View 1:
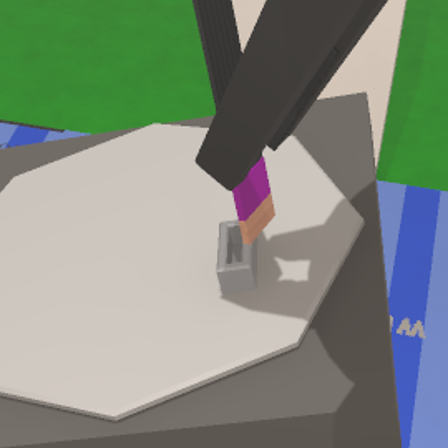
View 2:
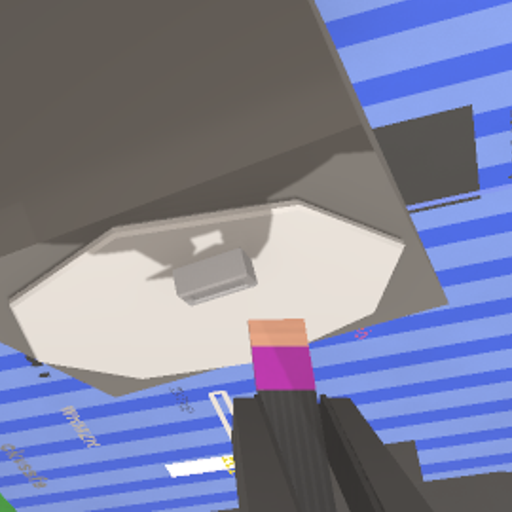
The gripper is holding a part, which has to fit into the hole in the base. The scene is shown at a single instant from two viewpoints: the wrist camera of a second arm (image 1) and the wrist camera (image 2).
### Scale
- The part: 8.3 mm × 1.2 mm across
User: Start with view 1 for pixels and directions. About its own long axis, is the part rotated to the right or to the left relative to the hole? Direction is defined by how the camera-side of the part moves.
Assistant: left

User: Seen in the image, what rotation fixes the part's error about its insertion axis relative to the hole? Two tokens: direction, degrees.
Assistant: anticlockwise 25

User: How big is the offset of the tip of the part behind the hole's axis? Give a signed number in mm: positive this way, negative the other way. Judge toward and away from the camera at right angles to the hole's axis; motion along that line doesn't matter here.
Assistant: -10.4

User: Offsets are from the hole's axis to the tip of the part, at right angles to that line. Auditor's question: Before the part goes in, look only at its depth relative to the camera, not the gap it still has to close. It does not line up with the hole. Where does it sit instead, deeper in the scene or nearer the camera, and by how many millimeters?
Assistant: Nearer the camera, 10.4 mm

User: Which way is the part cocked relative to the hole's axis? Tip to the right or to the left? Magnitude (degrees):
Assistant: 1° left

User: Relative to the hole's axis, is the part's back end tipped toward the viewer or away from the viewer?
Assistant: away

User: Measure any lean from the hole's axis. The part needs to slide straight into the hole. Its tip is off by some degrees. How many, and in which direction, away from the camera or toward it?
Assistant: 8 degrees, toward the camera.

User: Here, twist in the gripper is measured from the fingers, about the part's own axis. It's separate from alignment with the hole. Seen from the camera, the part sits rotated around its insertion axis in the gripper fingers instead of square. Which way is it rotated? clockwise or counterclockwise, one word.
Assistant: counterclockwise

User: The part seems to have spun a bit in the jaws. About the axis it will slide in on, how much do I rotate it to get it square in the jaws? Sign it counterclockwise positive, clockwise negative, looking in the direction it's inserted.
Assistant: -5°
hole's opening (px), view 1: [234, 242]
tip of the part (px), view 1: [259, 229]
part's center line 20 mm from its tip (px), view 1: [234, 108]
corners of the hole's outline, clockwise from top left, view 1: [228, 225], [242, 223], [240, 260], [226, 262]
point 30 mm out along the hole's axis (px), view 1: [195, 84]
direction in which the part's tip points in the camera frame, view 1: [0.21, 0.80, 0.56]
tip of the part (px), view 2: [275, 320]
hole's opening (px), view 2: [218, 291]
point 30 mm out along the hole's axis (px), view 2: [264, 491]
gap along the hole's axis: 9.5 mm
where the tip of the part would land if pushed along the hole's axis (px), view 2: [259, 262]
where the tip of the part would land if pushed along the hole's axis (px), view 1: [270, 276]
